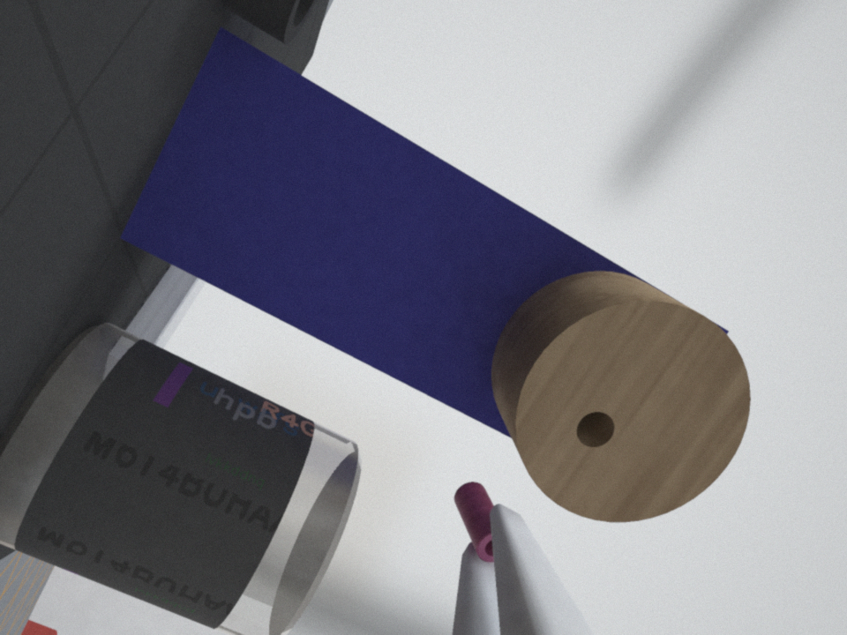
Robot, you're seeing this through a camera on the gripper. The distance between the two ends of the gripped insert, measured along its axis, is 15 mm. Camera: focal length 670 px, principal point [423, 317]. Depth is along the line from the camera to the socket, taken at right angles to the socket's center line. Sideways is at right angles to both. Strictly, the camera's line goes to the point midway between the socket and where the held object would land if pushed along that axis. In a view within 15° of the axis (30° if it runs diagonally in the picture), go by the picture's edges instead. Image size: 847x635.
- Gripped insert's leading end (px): [470, 496]
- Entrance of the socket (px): [595, 429]
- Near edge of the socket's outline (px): [588, 413]
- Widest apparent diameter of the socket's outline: 39 px
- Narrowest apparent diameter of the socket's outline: 34 px
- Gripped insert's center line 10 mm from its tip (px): [485, 528]
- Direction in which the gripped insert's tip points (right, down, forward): [-0.21, -0.33, 0.92]
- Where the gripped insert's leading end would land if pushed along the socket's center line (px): [466, 482]
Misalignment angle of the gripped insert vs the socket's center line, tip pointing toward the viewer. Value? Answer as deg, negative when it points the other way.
+7
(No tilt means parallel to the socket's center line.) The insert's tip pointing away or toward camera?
toward
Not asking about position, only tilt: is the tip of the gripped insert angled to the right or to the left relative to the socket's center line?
Left
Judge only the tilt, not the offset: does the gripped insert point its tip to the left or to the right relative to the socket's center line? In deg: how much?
Left, 5°
